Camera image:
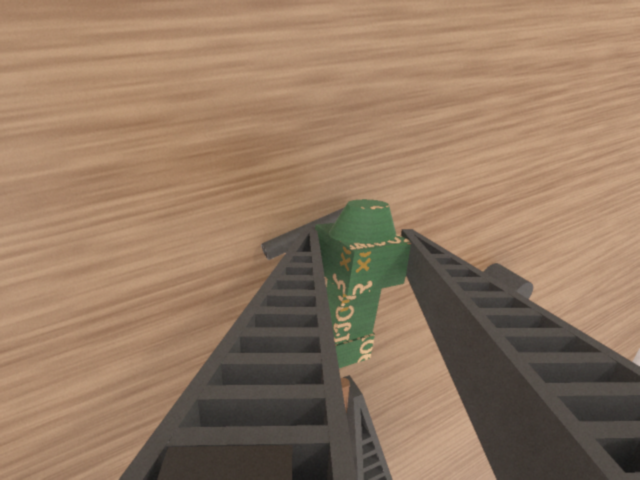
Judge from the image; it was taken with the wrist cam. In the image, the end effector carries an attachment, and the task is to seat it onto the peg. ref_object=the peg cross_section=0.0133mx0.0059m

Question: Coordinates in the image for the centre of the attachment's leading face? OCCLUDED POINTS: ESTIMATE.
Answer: (342, 355)

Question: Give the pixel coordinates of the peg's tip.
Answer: (335, 384)

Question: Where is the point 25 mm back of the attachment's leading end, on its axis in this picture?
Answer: (350, 306)

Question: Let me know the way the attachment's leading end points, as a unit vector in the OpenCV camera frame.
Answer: [-0.12, 0.92, 0.37]

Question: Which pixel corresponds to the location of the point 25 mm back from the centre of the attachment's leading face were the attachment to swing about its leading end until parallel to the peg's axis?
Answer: (346, 306)

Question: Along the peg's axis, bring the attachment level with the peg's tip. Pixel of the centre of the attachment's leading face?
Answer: (340, 380)

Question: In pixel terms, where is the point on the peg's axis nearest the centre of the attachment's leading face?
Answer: (337, 359)

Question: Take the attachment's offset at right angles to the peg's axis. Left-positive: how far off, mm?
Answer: -2.0 mm

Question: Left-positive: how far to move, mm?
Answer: 2.0 mm

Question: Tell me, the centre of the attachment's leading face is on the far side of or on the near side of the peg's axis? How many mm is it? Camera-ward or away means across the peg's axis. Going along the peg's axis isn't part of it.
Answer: 3.0 mm to the far side

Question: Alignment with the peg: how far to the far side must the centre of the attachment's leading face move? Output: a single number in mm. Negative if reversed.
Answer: -3.0

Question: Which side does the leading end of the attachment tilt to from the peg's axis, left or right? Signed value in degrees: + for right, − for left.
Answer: -4

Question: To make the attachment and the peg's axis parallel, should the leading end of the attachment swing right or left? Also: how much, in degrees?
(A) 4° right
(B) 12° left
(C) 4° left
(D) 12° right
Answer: A

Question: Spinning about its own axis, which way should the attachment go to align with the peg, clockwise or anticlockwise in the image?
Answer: It should go clockwise.

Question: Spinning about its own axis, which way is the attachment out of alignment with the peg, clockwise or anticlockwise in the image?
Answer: It's out anticlockwise.

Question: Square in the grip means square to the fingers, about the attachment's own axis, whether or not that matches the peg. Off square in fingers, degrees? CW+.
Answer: -28°

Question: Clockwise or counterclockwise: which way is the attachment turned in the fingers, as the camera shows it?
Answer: counterclockwise

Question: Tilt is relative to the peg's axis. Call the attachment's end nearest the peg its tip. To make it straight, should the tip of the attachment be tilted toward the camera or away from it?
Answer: The tip should be tilted 2° away from the camera.

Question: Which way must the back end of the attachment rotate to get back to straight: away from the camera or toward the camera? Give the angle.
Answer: Toward the camera, 2°
